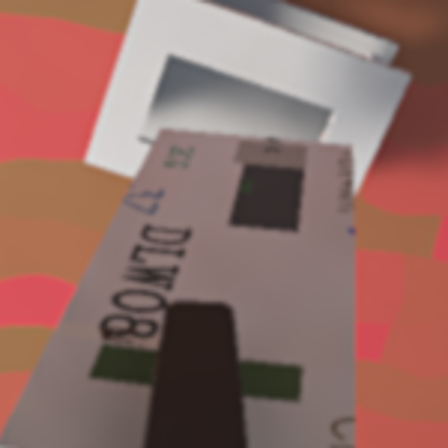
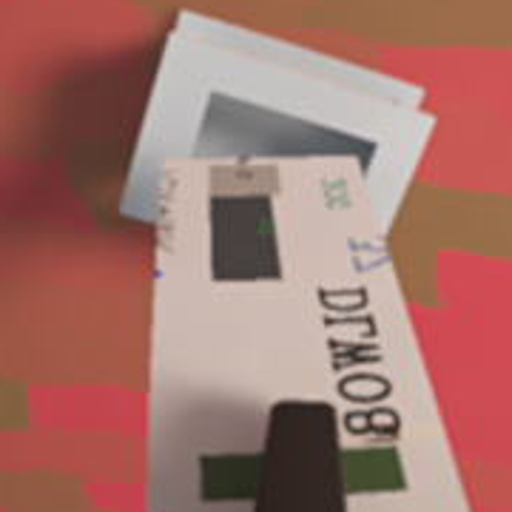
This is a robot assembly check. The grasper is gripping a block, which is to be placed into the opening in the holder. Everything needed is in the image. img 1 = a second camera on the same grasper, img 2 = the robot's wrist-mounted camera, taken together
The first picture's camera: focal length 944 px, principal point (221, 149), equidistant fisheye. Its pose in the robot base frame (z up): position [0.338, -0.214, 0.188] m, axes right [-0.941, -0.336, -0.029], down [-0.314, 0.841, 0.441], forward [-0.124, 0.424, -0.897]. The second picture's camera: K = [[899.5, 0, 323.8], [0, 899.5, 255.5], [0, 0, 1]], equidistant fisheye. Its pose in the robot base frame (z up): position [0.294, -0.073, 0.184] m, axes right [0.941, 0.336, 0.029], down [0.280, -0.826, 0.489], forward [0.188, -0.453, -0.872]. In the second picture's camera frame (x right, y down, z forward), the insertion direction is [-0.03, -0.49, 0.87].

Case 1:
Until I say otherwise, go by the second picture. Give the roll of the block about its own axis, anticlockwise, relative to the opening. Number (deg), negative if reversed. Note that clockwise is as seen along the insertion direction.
17
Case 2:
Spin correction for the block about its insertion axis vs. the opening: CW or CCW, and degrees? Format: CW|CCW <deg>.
CW 17
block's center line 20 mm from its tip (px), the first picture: (241, 235)
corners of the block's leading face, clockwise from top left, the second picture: (162, 159), (356, 156), (349, 244), (167, 249)
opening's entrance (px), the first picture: (236, 125)
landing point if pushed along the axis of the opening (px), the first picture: (252, 131)
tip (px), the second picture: (259, 203)
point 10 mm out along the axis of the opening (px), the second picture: (279, 181)
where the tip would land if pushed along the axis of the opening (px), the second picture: (263, 154)
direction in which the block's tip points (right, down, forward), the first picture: [0.12, -0.36, 0.93]
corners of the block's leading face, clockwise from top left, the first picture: (161, 127), (352, 144), (342, 240), (158, 222)
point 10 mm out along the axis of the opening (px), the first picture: (235, 148)
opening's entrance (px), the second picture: (280, 160)
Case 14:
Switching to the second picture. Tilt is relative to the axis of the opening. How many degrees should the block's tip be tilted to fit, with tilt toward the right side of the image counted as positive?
6°
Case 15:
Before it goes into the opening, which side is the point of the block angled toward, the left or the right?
It's angled toward the left.
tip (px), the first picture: (253, 185)
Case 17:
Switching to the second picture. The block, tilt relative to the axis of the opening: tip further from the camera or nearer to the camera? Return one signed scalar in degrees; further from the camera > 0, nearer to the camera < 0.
-5
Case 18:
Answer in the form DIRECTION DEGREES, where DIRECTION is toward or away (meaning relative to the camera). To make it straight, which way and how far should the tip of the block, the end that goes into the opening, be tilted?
away 5
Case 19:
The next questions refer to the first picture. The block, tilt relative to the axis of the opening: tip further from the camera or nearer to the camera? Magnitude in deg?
further, 5 deg
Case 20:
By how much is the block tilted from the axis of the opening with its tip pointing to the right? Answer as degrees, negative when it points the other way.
5
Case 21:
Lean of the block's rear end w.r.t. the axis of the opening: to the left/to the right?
left
